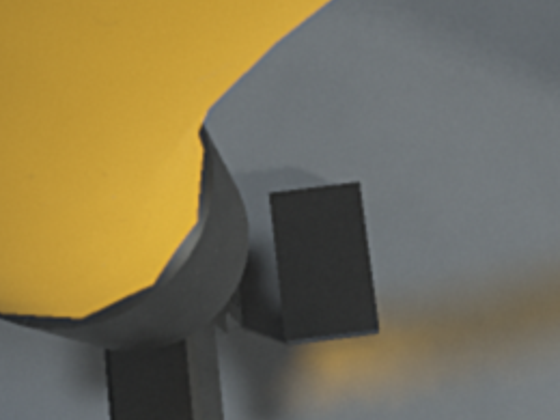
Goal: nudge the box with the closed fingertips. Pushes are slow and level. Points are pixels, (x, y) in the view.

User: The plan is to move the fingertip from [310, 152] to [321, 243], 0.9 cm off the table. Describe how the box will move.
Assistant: It slides along with almost no turn.
